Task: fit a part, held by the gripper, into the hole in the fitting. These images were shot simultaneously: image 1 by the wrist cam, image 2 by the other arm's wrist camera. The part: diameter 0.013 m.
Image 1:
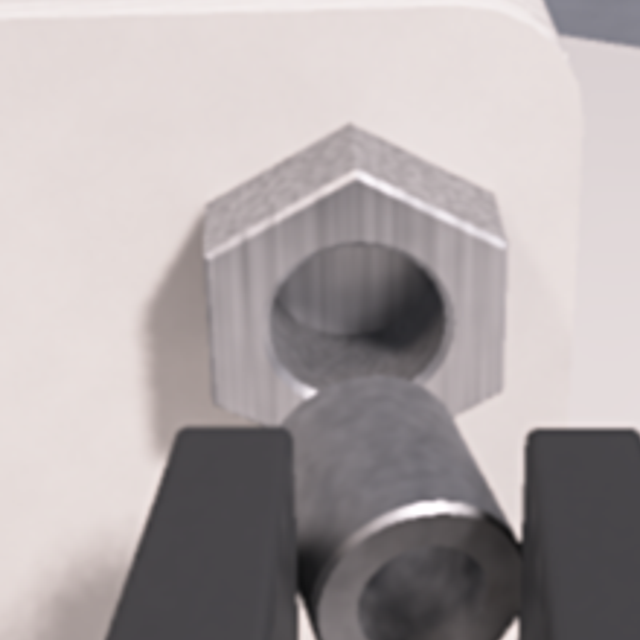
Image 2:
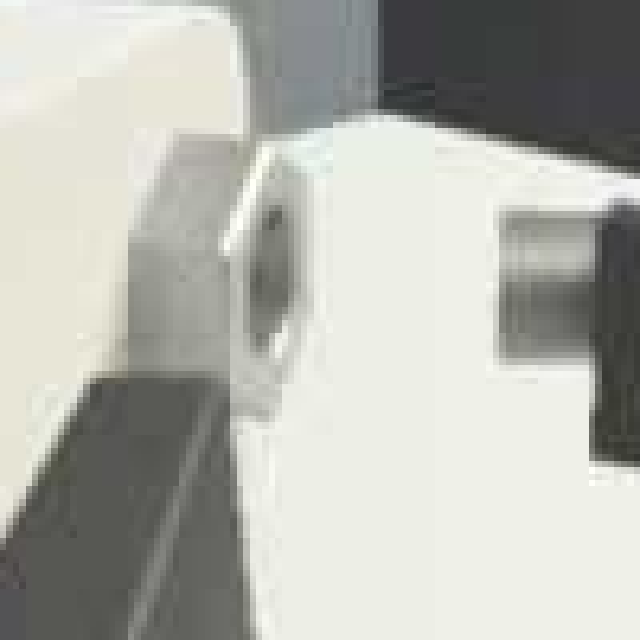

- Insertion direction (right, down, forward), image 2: [-0.99, -0.07, 0.15]
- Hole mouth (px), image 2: (273, 283)
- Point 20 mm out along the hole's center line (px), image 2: (501, 303)
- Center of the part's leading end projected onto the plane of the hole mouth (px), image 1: (345, 306)
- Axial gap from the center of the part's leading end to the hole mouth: 20.0 mm
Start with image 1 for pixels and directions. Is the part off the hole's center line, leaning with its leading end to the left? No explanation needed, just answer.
Yes
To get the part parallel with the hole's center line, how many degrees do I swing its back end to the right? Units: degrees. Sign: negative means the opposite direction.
-11
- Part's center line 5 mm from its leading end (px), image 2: (560, 287)
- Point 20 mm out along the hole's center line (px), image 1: (376, 486)
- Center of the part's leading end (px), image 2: (500, 286)
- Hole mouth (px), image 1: (358, 327)
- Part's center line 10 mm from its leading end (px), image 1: (403, 557)
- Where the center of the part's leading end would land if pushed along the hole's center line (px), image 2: (269, 266)
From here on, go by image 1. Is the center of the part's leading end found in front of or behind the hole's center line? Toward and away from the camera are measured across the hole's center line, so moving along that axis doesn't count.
In front
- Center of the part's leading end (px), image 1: (361, 463)
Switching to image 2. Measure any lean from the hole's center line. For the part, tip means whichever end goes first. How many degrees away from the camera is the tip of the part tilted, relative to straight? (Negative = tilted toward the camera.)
-10°
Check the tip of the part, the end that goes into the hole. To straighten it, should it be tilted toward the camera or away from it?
Away from it
